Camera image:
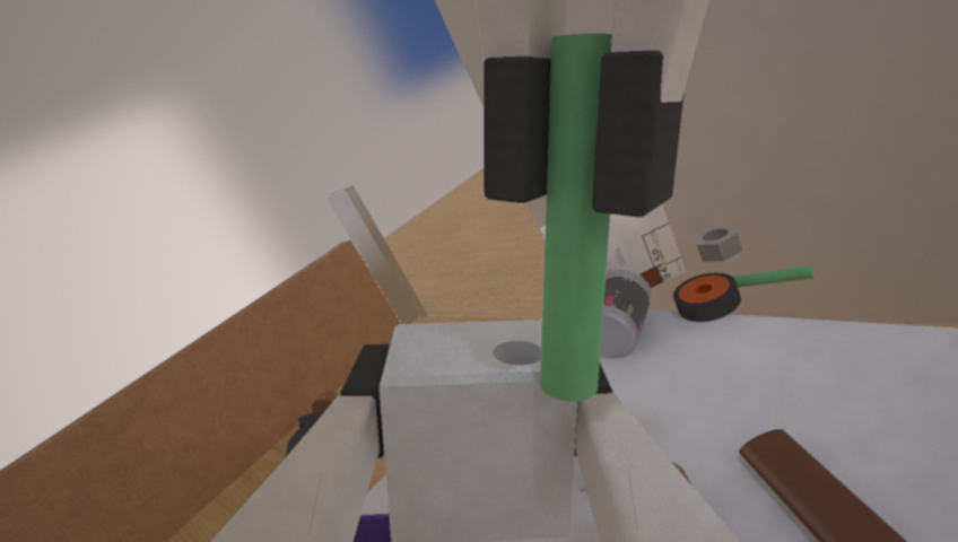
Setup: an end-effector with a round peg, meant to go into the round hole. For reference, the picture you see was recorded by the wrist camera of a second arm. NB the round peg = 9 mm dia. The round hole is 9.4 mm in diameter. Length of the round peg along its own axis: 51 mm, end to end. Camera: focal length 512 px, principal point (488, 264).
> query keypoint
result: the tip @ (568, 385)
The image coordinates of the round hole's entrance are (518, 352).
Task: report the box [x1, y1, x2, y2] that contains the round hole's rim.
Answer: [492, 340, 544, 365]
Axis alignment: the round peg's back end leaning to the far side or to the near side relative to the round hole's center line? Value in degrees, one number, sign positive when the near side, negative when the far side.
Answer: 0
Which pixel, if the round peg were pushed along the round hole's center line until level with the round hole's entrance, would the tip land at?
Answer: (568, 386)
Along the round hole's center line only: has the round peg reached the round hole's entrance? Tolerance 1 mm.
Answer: Yes
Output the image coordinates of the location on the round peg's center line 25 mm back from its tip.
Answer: (576, 233)
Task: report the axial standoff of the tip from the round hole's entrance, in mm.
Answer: 0.2 mm
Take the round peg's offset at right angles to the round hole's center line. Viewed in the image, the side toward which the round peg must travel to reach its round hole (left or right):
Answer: Left
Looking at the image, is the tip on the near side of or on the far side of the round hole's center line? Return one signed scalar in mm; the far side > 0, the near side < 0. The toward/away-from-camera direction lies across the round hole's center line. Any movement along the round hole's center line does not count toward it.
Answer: -10.8
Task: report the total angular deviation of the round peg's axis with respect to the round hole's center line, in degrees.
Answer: 1 degree
